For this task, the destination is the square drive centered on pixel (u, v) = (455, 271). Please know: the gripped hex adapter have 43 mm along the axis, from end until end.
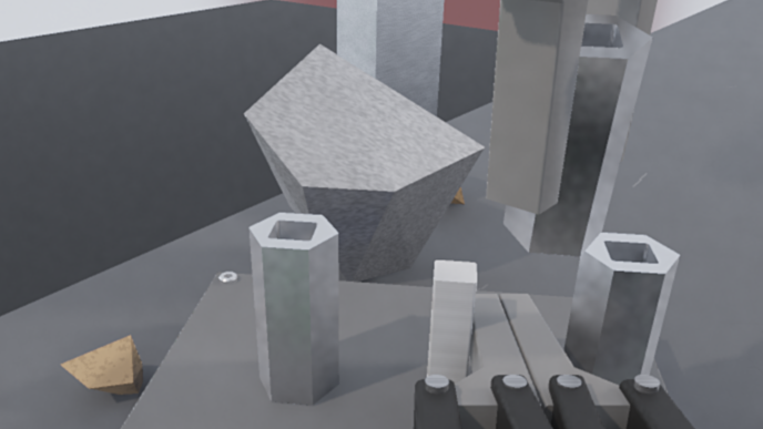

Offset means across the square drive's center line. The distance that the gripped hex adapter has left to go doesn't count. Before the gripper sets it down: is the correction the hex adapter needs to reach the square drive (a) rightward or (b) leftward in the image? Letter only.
b
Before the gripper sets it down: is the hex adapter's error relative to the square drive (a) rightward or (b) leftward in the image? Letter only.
a
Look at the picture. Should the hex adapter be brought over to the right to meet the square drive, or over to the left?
left
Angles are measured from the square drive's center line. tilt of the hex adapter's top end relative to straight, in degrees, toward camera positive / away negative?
+13°
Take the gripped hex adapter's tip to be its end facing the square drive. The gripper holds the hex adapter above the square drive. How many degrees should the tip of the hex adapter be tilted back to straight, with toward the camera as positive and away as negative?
+13°
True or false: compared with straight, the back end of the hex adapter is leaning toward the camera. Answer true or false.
true
